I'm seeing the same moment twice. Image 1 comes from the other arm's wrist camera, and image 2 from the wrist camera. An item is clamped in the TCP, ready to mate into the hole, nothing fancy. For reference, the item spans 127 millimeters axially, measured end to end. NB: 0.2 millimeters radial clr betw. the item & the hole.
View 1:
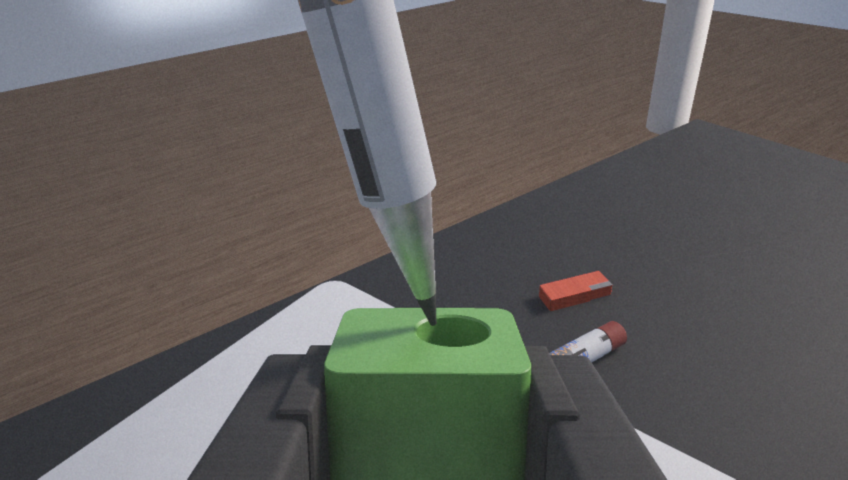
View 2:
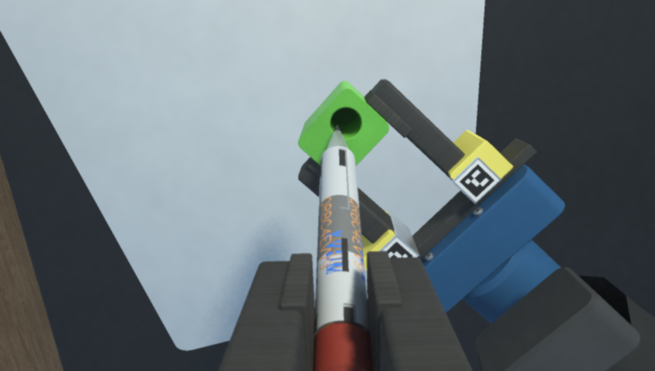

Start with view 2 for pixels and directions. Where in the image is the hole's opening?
(345,123)

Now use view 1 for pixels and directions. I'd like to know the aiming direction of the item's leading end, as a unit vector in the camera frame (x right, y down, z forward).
[0.22, 0.87, 0.45]

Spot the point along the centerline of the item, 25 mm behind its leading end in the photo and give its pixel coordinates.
(404,216)

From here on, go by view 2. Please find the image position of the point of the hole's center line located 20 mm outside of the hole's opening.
(347,131)

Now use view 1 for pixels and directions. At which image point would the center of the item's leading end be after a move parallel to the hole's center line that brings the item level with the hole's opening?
(433,325)

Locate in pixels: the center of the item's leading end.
(433,323)

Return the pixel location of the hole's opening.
(452,329)

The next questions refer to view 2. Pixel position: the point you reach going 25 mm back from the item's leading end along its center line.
(337,154)

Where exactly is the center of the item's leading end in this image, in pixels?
(336,126)

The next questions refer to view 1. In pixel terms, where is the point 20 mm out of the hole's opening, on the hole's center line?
(454,234)

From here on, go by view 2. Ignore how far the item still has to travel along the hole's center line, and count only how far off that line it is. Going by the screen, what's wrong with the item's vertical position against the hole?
It's low

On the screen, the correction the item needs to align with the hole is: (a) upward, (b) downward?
(a) upward

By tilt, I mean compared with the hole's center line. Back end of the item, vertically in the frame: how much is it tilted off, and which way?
18°, down

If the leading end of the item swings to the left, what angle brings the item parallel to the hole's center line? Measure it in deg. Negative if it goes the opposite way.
0

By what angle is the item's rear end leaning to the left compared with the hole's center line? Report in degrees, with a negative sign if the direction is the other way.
0

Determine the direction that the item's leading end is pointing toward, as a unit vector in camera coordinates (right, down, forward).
[0.01, -0.58, 0.81]

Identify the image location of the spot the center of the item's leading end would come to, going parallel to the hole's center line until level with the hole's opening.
(336,126)

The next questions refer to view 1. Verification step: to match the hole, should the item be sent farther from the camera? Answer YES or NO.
NO

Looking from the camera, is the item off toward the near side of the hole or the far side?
Far side
